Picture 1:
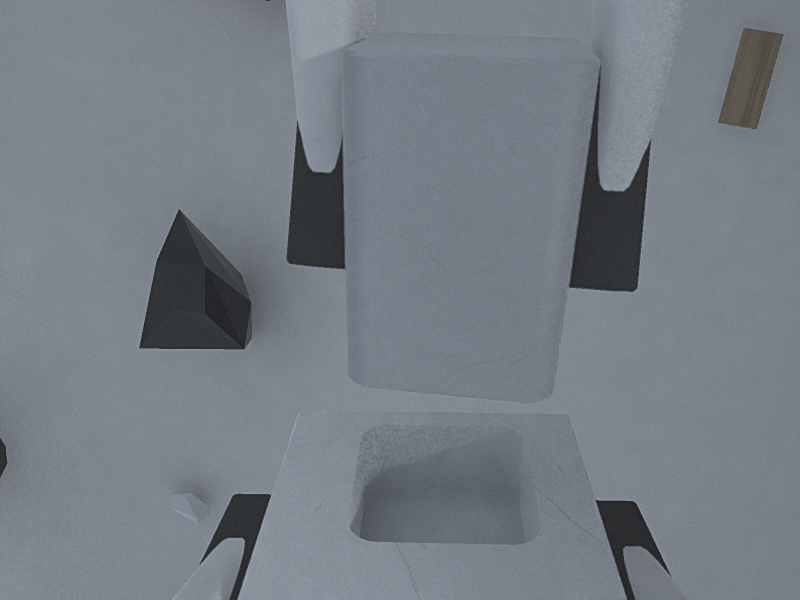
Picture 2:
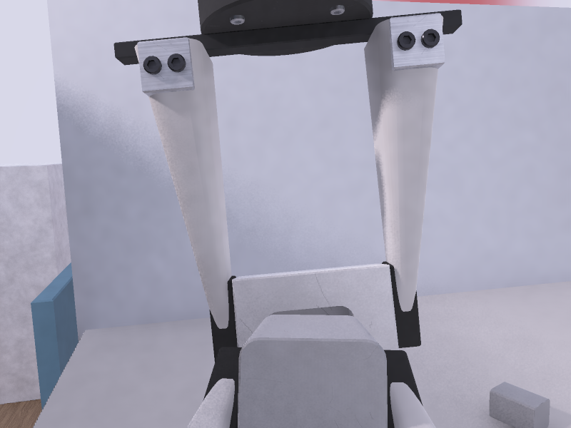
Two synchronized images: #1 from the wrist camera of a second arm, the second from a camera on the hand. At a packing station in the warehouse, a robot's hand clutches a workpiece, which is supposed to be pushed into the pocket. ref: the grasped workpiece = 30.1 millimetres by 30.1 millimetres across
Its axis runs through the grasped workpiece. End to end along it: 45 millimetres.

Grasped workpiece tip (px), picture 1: (454, 344)
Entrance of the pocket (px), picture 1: (443, 477)
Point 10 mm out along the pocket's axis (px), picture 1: (443, 431)
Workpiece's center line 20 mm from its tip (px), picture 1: (461, 226)
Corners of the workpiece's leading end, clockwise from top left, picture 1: (380, 298), (543, 311), (552, 405), (345, 385)
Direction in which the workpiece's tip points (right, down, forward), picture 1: [-0.02, 0.90, 0.44]
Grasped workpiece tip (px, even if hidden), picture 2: (311, 366)
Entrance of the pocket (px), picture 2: (312, 354)
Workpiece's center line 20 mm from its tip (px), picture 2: (311, 383)
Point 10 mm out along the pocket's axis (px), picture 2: (314, 360)
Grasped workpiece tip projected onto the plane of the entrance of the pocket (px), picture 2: (307, 347)
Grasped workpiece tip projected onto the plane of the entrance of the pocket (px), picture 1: (451, 486)
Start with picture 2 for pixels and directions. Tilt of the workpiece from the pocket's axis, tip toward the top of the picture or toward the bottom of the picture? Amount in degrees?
Down, 1.0 degrees
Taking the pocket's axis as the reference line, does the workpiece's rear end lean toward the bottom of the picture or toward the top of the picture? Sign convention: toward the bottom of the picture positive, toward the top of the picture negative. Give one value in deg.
-1.0
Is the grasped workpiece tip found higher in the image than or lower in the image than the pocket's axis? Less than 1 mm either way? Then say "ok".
Higher
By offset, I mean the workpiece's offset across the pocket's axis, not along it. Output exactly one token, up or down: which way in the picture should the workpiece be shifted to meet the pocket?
down
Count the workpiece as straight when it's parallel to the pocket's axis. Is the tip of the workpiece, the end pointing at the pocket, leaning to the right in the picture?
Yes
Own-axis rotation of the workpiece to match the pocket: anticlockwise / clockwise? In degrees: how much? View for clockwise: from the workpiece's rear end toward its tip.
Anticlockwise, 5.8 degrees
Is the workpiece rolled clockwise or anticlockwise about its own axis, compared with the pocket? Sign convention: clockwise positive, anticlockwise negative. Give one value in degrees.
5.8
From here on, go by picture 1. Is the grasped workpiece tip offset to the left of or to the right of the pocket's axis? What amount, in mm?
Right, 1.6 mm
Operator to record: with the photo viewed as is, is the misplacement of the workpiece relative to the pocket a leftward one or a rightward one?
Rightward
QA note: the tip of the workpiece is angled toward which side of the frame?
Left
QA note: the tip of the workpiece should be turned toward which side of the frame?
Right
